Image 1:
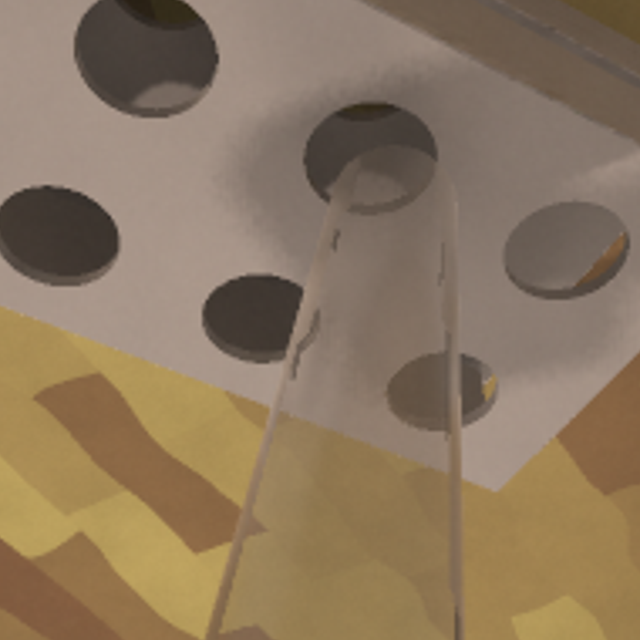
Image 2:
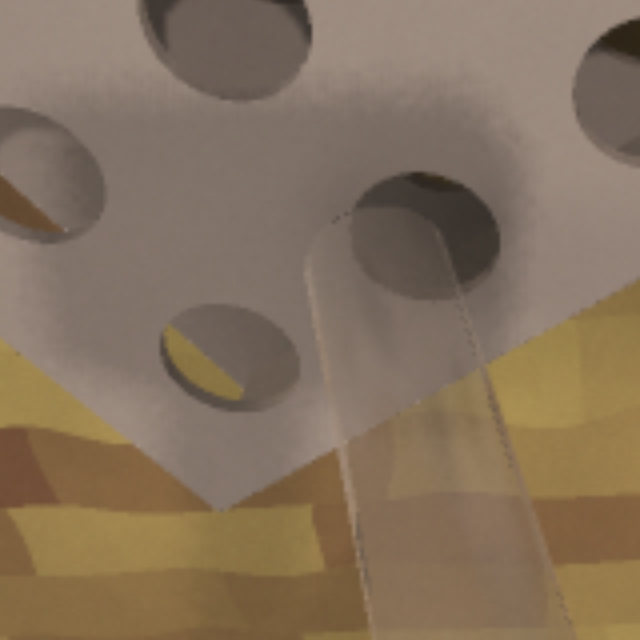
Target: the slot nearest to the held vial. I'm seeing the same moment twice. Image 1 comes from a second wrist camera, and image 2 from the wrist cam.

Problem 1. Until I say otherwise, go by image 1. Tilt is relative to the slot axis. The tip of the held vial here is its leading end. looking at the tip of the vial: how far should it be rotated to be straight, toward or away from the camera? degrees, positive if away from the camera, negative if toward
-15.1°
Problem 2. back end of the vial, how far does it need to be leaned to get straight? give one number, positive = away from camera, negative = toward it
+15.1°
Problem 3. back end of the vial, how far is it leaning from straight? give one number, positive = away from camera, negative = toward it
-15.1°
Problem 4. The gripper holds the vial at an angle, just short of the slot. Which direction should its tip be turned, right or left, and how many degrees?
Left, 5.0 degrees
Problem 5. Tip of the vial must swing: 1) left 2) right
1
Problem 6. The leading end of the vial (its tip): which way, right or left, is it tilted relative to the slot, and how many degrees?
Right, 5.0°
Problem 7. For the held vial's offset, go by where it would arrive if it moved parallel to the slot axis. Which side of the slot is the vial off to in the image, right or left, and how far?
Right, 2.9 mm
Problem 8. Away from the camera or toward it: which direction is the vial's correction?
Toward the camera.
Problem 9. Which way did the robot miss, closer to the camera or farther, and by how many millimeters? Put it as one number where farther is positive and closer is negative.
+5.1 mm
